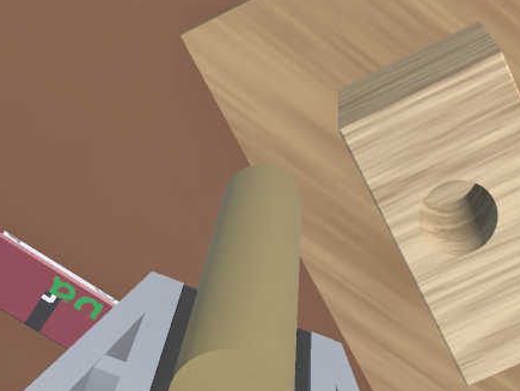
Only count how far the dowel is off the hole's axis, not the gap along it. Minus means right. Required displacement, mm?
-35 mm
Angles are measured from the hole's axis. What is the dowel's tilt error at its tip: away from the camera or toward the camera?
The tip is off by 2.2° away from the camera.
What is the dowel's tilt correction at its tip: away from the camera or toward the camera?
The tip needs 2.2° toward the camera.
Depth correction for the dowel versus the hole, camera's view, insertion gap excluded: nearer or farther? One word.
farther
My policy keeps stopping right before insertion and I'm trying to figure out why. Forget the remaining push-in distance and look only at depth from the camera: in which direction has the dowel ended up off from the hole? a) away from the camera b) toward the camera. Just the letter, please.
b
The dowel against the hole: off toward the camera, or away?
toward the camera
